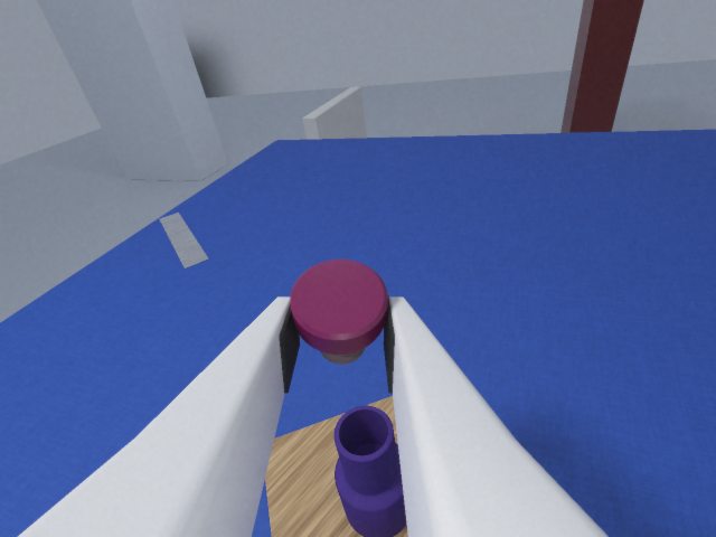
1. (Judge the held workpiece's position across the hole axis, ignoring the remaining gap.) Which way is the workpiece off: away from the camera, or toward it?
away
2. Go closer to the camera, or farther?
Closer.
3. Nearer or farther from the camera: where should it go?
nearer
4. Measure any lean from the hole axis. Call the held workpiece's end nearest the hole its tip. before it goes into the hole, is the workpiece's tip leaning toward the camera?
no
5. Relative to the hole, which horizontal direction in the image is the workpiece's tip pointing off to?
Left
